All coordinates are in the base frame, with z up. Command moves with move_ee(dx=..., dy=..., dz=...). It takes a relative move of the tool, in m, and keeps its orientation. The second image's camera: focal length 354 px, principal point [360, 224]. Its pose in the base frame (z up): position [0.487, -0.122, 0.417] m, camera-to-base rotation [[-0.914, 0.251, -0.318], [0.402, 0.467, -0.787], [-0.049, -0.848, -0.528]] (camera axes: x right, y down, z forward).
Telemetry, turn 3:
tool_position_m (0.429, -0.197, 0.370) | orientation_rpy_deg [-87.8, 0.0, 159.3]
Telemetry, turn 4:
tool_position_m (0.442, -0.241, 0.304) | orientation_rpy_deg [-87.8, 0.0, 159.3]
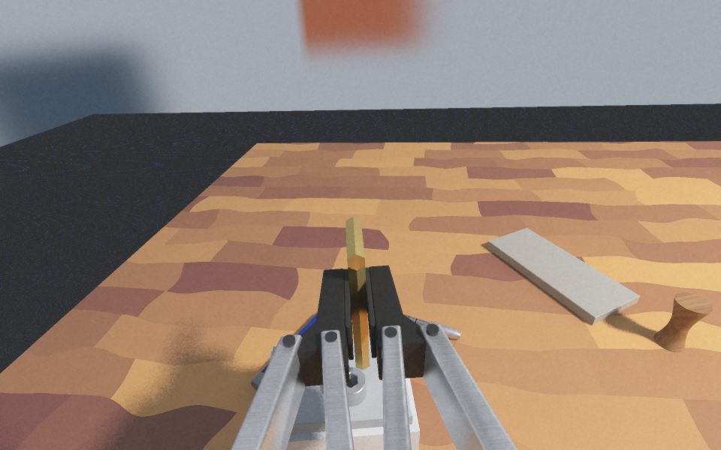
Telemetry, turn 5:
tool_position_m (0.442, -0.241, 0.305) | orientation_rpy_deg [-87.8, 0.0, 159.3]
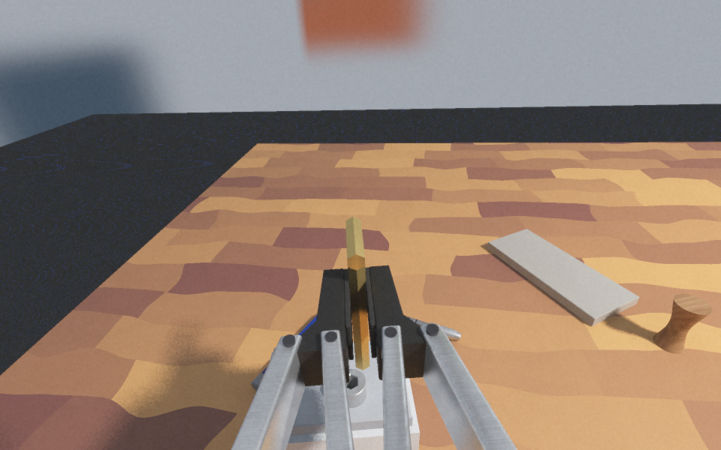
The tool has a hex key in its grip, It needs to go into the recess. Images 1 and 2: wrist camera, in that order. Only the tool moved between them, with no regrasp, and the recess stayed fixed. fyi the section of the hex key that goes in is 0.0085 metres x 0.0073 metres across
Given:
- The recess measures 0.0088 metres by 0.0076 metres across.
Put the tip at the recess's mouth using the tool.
move_ee(dx=0.007, dy=-0.001, dz=-0.012)
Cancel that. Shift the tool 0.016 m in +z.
move_ee(dx=0.000, dy=0.000, dz=0.016)
